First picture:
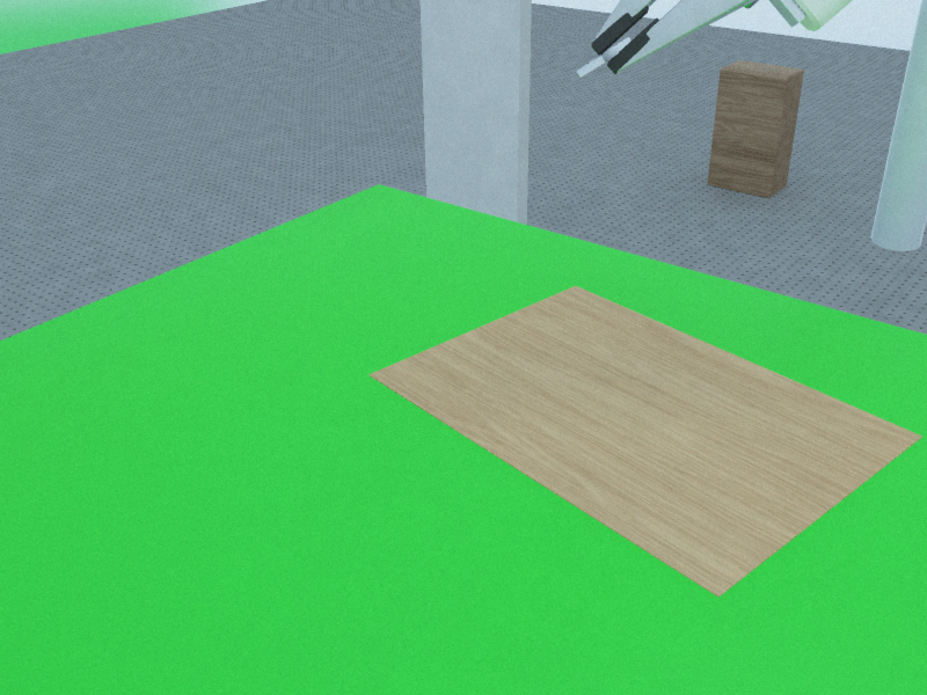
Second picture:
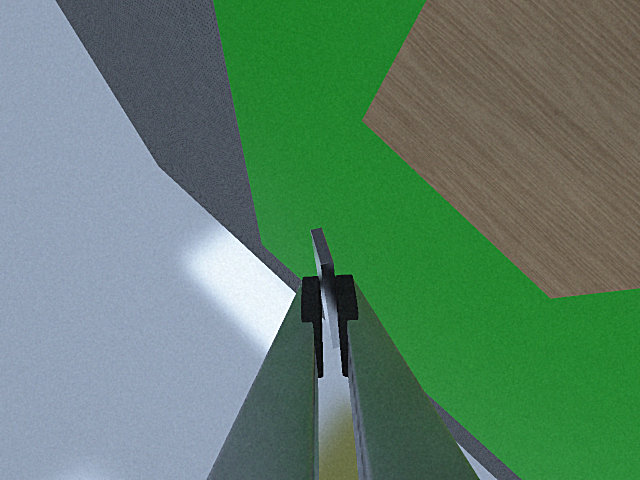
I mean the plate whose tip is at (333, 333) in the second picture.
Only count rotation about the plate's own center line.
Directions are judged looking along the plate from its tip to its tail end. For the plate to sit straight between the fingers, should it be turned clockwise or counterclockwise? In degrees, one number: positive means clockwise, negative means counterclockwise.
-12
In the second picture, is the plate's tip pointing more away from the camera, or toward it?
Away
